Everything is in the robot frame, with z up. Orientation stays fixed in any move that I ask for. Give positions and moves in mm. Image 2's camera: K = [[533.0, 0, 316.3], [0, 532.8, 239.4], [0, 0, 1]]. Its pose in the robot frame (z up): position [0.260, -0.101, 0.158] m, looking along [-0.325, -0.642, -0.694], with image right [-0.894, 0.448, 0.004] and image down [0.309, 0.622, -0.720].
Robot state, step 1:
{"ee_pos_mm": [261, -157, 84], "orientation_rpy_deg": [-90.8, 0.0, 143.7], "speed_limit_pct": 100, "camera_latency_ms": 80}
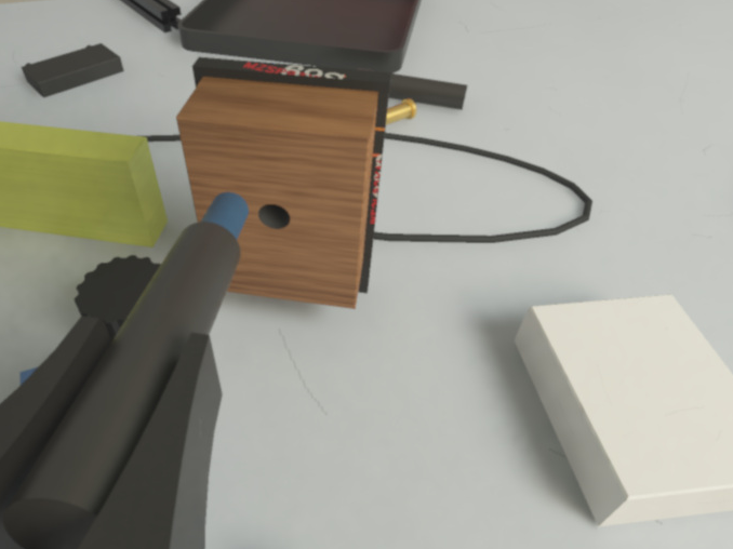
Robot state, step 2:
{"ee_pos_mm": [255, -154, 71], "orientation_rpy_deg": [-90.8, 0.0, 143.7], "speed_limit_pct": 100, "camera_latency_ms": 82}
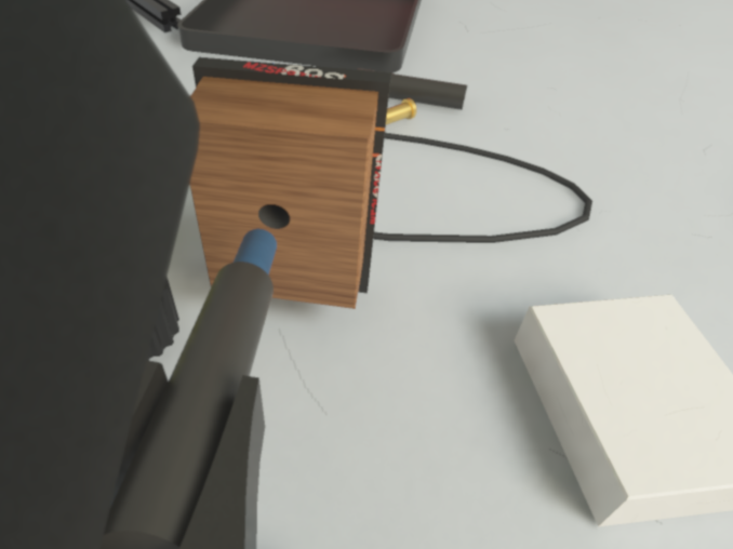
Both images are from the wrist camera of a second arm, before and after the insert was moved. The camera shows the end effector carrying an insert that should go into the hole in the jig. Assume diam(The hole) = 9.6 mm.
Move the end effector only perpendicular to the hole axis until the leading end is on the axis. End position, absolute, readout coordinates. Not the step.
[255, -154, 68]
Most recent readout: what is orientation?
[-90.8, 0.0, 143.7]
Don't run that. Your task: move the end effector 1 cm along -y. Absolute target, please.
[255, -164, 71]
